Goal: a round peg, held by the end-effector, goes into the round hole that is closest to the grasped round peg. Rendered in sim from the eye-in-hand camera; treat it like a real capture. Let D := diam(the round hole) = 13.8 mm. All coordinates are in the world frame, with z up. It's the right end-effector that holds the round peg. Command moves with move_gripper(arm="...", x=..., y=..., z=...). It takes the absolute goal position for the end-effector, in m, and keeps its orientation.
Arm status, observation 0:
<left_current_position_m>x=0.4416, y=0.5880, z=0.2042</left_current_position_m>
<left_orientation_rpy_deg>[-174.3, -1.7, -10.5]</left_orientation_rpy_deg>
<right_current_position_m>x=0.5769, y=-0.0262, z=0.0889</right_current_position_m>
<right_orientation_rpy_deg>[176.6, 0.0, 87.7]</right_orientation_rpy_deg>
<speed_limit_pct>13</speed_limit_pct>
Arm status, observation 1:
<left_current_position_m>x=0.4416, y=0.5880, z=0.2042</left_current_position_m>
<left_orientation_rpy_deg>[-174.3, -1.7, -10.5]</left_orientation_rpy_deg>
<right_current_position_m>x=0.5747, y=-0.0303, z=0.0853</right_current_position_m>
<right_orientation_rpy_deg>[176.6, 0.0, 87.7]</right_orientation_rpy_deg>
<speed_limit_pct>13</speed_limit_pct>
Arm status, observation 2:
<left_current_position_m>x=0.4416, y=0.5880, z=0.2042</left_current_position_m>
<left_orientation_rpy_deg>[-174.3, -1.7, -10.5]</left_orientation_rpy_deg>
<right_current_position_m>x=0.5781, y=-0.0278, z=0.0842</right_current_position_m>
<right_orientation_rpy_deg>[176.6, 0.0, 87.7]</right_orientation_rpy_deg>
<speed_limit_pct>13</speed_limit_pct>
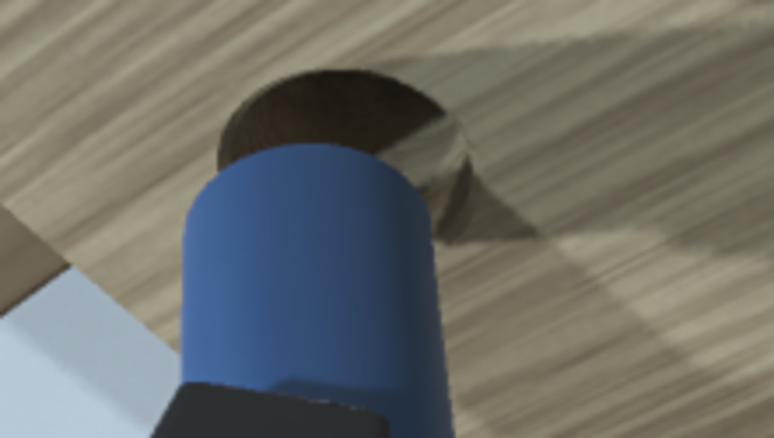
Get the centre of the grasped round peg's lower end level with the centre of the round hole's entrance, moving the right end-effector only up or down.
move_gripper(arm="right", x=0.5781, y=-0.0278, z=0.0798)
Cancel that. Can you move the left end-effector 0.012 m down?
move_gripper(arm="left", x=0.4416, y=0.5880, z=0.1922)
